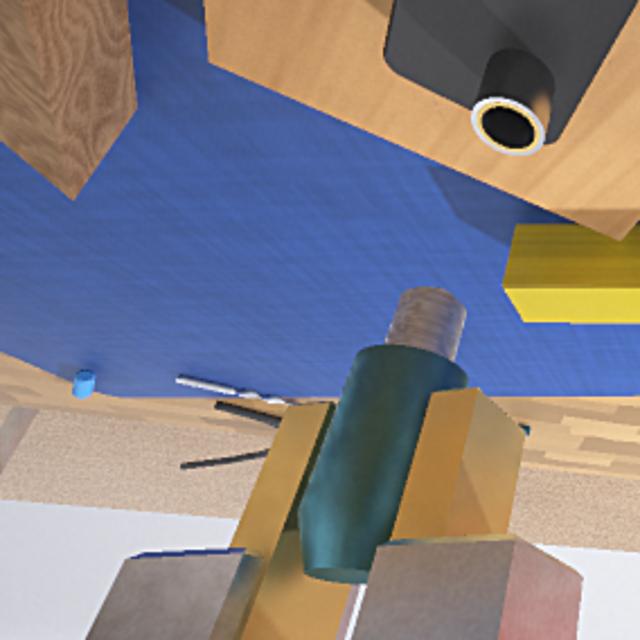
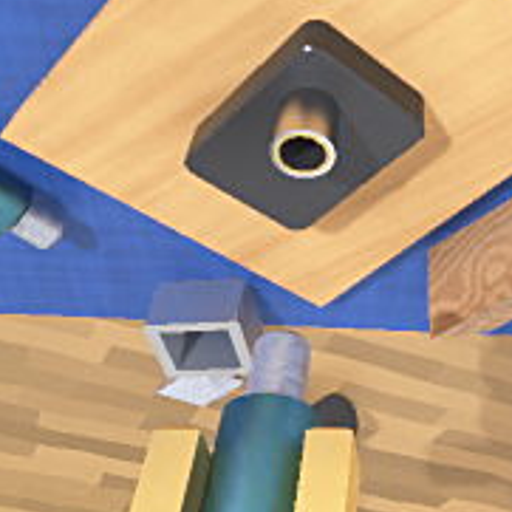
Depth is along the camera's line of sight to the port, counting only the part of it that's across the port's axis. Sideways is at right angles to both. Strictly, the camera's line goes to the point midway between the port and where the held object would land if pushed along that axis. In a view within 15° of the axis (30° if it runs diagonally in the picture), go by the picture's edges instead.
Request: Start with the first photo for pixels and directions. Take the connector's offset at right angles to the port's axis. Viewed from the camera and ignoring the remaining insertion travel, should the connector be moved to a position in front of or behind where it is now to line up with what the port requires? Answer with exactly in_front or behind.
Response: behind
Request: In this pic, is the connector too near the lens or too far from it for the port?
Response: Too near
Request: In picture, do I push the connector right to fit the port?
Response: Yes
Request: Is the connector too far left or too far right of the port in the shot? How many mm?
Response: Left, 4.0 mm
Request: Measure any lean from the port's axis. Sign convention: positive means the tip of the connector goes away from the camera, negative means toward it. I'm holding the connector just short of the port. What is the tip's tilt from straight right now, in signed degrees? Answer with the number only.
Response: 3
